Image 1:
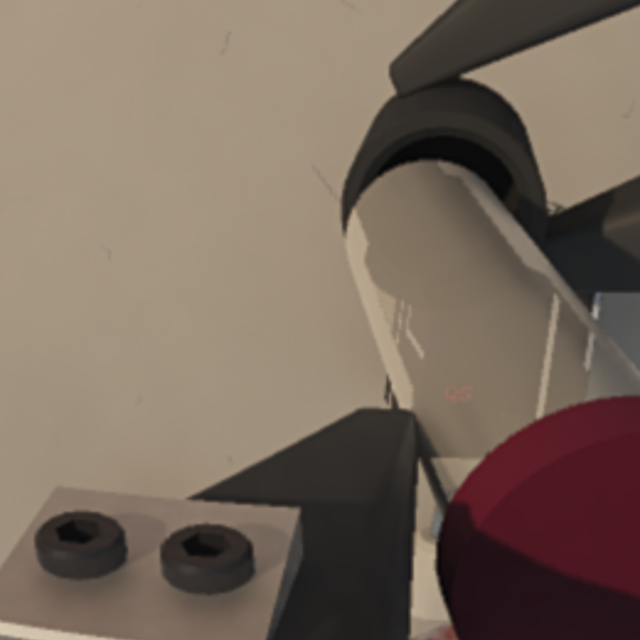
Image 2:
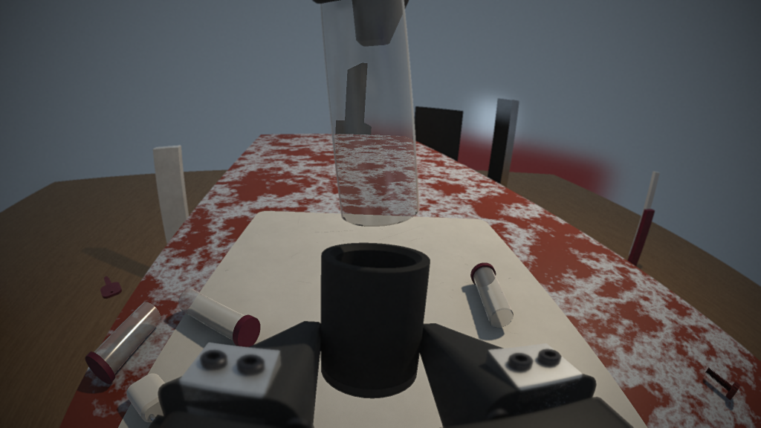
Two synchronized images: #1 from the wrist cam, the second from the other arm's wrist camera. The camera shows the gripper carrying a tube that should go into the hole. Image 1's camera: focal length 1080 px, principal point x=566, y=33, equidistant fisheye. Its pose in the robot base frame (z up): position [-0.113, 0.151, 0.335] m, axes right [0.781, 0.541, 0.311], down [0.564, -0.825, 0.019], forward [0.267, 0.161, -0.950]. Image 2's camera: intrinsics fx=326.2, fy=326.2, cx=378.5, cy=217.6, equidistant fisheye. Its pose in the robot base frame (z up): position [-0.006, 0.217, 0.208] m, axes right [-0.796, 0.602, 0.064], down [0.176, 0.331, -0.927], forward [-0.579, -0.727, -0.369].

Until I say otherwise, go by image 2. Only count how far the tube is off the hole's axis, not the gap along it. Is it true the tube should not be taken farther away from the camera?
Yes
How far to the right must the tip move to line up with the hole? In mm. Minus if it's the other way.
-1
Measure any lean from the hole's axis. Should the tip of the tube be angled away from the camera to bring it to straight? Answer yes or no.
no
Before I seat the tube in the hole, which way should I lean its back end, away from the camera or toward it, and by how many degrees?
Away from the camera, by 11 degrees.
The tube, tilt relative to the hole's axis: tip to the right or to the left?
Right
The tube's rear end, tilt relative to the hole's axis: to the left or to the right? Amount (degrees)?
Left, 8°
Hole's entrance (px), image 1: x=444, y=213
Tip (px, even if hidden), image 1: x=425, y=236
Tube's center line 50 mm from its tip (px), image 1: x=508, y=384
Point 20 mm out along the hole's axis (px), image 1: x=441, y=247
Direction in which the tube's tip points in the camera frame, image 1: [-0.31, -0.17, 0.94]
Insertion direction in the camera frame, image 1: [-0.09, -0.09, 0.99]
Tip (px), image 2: x=380, y=214
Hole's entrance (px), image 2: x=376, y=254
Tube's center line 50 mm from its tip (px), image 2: x=366, y=56
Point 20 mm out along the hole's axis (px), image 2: x=379, y=192
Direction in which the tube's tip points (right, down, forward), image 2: [0.08, 0.94, 0.33]
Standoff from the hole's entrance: 13 mm
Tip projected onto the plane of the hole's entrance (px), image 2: x=377, y=252
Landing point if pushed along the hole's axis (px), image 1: x=427, y=214
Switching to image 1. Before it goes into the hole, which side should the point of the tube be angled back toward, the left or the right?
It should be angled back toward the right.
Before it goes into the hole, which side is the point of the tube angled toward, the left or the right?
It's angled toward the left.
